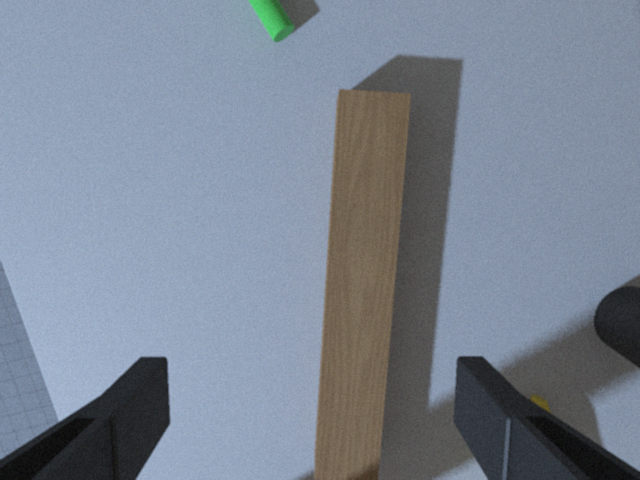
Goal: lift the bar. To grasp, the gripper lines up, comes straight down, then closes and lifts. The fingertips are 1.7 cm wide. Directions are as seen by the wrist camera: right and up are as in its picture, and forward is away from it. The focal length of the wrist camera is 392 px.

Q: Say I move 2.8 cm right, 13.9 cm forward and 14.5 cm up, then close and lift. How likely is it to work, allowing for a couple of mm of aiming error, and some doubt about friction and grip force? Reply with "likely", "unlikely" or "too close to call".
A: unlikely
